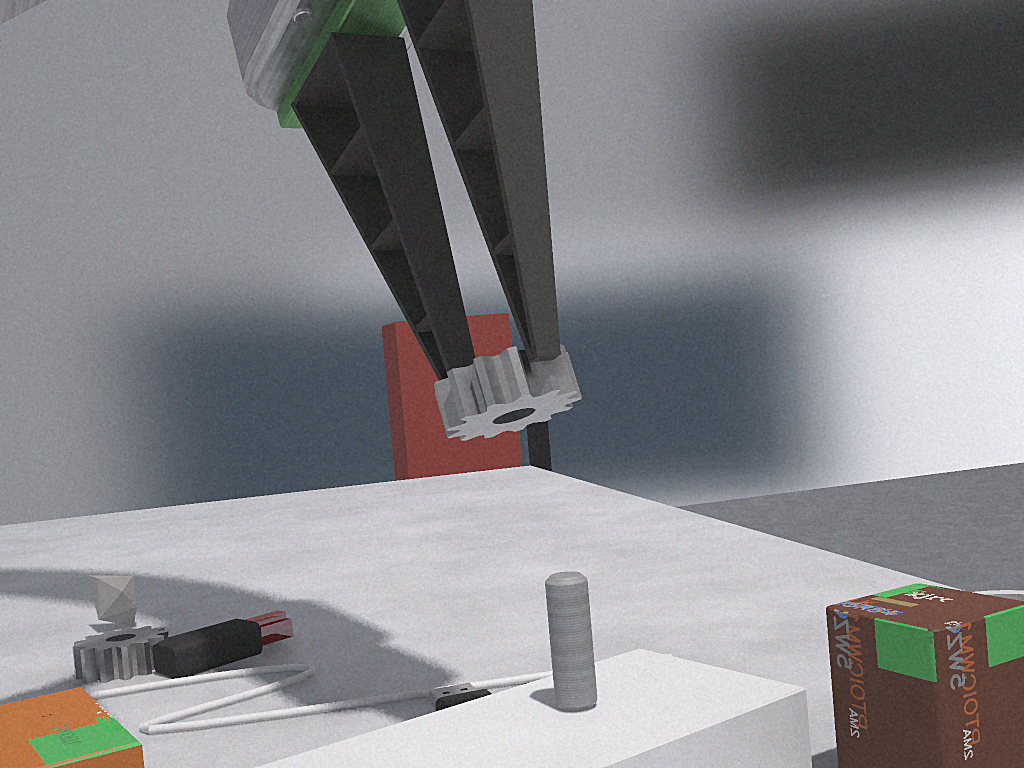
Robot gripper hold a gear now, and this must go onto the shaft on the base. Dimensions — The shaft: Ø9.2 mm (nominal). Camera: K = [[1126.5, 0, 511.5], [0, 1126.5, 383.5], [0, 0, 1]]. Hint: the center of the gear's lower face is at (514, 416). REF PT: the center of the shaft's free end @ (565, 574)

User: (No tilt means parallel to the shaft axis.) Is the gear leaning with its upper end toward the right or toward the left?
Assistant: Its upper end is leaning toward the left.
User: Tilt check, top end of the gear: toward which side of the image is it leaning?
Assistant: Left
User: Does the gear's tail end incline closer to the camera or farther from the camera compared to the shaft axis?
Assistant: farther
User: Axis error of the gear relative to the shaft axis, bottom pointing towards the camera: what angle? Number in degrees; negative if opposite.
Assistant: 17
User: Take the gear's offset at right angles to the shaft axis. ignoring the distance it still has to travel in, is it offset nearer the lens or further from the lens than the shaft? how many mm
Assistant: further from the lens, 12.0 mm
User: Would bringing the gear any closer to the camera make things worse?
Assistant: No
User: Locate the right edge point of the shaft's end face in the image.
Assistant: (580, 573)
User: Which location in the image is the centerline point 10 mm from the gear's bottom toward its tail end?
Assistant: (501, 375)
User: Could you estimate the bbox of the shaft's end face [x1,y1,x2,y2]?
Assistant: [550, 571, 580, 578]
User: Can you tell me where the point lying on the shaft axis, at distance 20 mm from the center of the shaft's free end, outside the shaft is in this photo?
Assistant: (557, 482)
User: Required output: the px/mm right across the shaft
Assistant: 4.6
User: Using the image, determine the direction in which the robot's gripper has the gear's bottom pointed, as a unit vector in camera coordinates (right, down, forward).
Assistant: [0.27, 0.93, -0.26]
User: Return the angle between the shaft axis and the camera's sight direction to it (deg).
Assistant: 78°
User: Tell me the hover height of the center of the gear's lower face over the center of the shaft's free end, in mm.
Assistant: 34.3 mm
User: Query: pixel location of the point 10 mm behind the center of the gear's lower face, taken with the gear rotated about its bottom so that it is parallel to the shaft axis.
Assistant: (510, 371)
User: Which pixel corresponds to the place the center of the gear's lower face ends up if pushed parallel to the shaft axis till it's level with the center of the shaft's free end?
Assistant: (527, 567)
